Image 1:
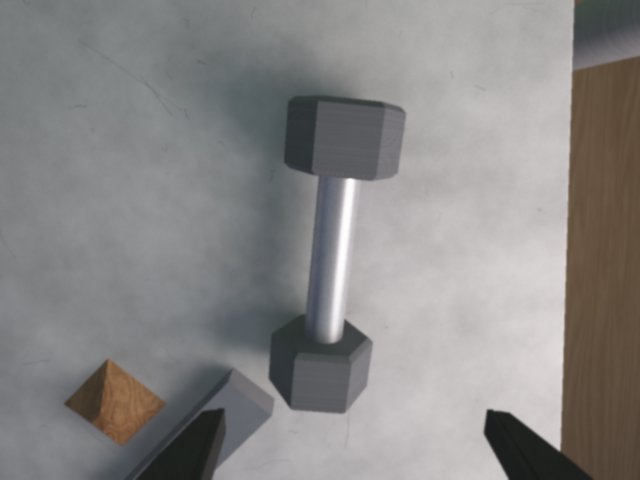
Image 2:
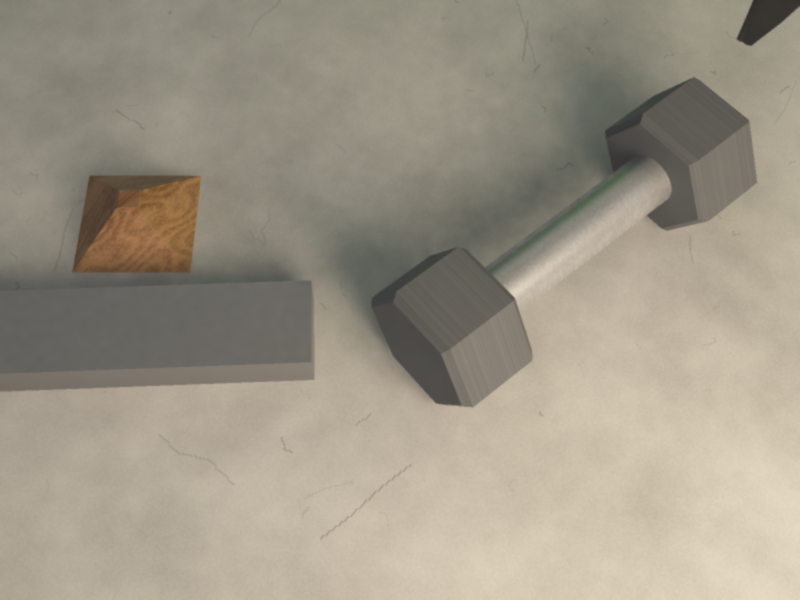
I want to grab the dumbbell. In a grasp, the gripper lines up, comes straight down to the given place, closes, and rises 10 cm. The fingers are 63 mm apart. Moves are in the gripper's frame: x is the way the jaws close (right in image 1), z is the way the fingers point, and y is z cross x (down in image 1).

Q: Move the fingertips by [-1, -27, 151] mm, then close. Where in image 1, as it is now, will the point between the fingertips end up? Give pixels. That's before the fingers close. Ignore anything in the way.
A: [332, 202]

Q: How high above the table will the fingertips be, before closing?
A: 23 mm

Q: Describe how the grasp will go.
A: It swings in the fingers, since they grip too far from its center of mass.

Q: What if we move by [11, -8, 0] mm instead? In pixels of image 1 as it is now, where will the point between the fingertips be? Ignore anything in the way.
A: [403, 392]

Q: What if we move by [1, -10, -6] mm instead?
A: [362, 401]
